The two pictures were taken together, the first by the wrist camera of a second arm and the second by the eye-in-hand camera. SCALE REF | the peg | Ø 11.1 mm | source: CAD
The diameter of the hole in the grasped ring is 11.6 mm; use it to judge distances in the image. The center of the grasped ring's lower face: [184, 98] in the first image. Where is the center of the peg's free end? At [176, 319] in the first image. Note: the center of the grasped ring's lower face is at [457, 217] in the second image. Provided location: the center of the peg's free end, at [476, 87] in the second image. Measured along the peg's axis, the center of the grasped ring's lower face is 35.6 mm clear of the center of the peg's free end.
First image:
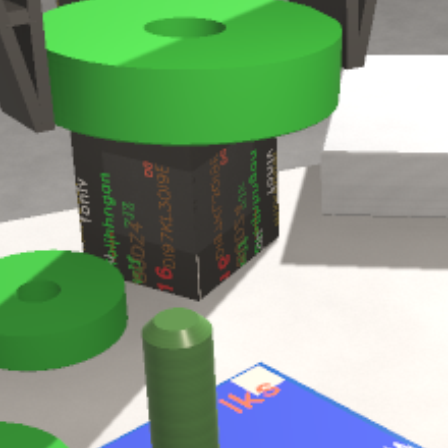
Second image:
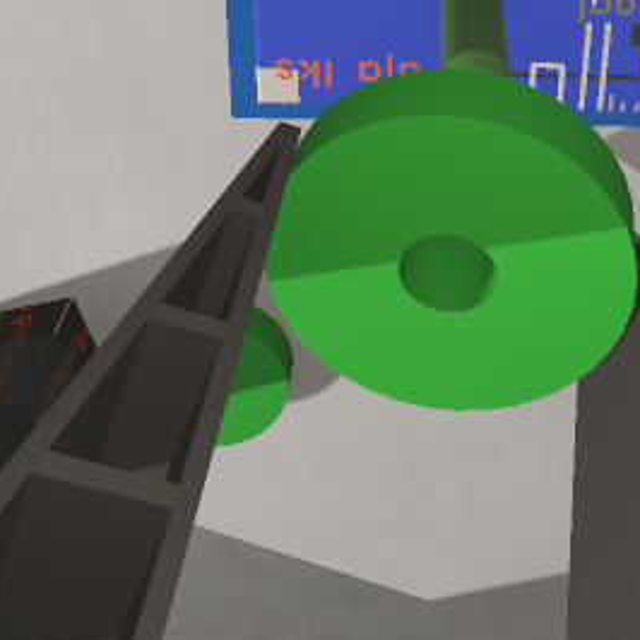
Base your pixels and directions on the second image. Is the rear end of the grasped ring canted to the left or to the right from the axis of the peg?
left

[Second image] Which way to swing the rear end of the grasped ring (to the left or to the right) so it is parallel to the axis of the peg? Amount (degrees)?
right, 7°

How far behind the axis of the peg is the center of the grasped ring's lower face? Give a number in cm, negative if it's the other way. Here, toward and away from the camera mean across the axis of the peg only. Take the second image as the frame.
-0.2

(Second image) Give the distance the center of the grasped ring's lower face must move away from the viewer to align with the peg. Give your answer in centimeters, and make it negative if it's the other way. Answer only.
0.2

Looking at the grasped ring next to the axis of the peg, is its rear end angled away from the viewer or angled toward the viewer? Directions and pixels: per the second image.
away

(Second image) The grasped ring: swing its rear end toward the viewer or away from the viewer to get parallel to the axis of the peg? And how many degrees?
toward, 2°

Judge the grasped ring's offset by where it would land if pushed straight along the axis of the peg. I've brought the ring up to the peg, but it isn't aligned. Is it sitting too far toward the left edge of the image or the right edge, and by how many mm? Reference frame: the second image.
The left edge, 3 mm

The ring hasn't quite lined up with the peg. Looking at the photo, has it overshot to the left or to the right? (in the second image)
It has overshot to the left.

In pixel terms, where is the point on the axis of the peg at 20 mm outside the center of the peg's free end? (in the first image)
[167, 202]

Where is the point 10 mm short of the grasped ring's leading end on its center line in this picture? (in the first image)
[184, 28]

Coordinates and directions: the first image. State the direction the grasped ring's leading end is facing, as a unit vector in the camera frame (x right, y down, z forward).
[0.00, 0.88, 0.47]

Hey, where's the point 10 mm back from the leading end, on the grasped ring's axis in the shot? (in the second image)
[447, 273]

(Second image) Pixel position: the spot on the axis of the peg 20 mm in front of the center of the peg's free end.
[479, 158]

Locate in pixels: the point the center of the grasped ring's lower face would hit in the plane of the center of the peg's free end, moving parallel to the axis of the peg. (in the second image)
[455, 77]

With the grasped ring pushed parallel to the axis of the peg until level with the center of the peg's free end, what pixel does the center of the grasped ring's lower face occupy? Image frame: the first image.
[198, 314]
